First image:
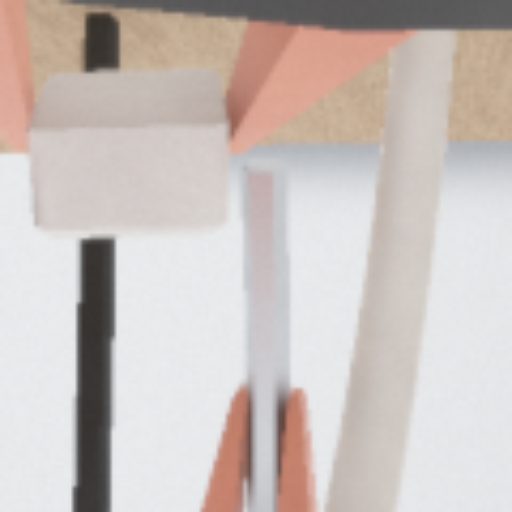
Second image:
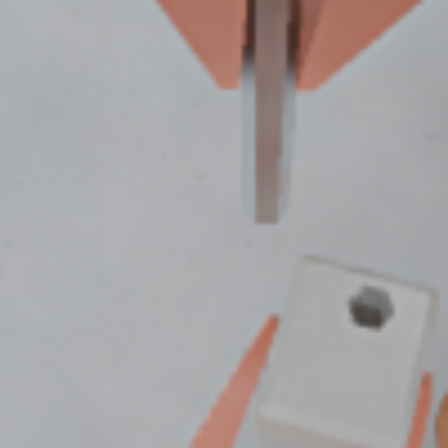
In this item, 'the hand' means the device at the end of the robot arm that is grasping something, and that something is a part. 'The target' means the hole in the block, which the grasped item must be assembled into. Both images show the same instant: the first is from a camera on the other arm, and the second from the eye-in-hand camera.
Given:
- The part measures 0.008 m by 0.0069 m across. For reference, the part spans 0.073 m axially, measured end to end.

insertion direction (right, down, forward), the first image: [-0.06, -0.89, -0.44]
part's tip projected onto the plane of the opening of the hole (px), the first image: [263, 155]
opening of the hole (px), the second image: [370, 307]
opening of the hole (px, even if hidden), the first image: [126, 183]
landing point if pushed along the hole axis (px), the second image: [265, 210]

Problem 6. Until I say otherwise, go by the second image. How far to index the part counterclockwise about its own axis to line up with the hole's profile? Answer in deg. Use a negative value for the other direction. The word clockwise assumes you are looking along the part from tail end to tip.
-15
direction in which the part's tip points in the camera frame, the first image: [-0.09, -0.89, -0.44]
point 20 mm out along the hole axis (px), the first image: [131, 300]

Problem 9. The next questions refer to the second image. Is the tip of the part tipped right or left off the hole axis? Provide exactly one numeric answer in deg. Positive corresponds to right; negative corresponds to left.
2

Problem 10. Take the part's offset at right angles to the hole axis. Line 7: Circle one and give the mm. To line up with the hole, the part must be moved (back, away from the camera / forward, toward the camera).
Forward, toward the camera, 12.6 mm

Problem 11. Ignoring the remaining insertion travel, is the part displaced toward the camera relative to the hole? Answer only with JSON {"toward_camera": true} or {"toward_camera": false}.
{"toward_camera": false}
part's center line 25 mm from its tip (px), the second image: [267, 138]
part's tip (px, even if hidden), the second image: [265, 207]
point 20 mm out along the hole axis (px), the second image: [389, 264]
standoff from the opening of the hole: 1.4 mm

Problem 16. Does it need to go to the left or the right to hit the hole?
right

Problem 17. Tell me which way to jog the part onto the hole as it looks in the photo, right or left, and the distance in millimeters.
Right, 21.9 millimeters
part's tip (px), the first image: [263, 163]

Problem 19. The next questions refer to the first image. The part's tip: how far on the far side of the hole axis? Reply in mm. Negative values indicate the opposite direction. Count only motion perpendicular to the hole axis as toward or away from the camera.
12.8
